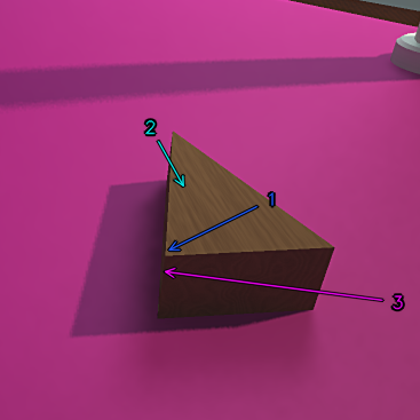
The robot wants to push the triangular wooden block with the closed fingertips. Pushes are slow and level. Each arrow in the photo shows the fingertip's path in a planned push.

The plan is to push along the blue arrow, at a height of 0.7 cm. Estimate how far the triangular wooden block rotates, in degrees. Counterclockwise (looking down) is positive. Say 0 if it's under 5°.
49
